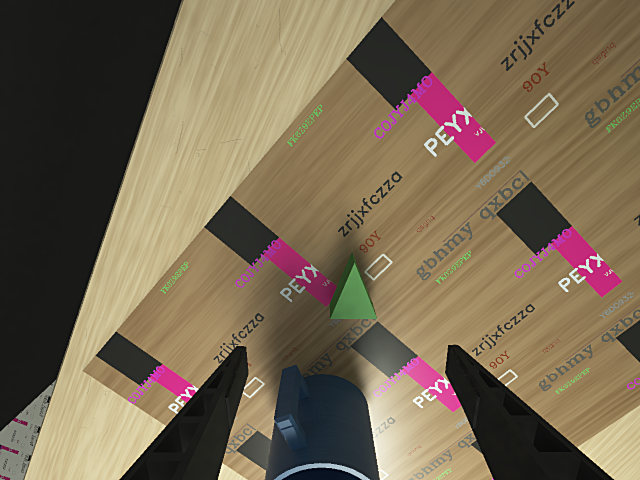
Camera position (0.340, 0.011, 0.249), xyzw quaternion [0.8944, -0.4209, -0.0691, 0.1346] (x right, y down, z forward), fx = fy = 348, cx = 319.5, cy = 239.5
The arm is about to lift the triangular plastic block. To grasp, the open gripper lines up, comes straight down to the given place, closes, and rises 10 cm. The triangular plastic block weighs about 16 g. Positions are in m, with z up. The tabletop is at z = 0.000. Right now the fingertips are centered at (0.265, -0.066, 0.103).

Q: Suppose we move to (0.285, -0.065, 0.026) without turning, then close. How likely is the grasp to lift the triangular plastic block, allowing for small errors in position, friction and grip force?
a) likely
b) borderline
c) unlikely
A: c

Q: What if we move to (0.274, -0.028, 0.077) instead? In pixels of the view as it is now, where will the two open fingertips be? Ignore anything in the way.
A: (210, 279) and (391, 277)
